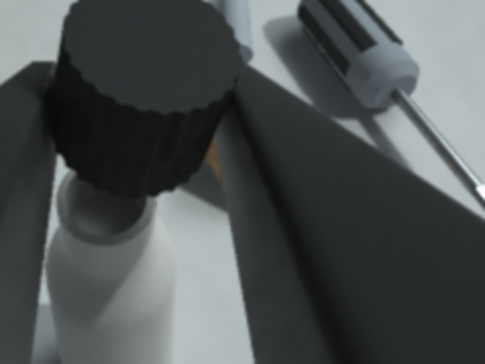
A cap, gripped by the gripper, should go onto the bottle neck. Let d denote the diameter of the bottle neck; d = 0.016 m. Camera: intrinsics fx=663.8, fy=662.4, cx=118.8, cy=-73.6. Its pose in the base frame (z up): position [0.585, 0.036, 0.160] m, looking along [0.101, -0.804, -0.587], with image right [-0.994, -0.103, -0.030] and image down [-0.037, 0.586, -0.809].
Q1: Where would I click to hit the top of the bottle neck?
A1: (106, 196)
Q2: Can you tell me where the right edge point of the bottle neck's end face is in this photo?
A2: (156, 193)
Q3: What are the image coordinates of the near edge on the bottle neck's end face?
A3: (107, 245)
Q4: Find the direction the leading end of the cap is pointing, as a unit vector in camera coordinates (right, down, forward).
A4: [-0.17, 0.79, 0.59]
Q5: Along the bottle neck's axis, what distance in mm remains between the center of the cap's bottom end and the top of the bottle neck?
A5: 19.7 mm
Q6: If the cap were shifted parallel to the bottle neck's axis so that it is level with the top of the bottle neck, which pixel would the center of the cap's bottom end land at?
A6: (131, 202)
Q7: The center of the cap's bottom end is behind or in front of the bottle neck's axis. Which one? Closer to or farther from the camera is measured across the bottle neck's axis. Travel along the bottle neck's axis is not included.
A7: in front
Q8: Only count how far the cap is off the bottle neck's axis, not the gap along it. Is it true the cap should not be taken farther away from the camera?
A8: No
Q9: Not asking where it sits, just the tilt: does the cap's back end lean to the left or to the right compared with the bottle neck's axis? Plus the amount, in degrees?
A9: 11 degrees right
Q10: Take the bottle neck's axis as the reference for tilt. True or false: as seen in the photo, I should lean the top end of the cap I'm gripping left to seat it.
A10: True
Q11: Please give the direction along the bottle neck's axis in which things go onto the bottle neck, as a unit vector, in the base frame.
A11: [0.00, 0.00, -1.00]
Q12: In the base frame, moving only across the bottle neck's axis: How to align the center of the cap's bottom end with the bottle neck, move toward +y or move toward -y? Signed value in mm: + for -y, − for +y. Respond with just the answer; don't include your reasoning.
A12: 0.8
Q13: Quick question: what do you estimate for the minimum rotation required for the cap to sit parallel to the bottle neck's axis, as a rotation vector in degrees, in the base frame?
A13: [0, 11, 0]
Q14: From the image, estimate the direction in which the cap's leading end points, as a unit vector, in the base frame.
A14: [0.20, 0.01, -0.98]
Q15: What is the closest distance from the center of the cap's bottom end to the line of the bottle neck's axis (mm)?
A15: 4.2
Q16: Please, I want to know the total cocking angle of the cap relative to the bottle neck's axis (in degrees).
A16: 11
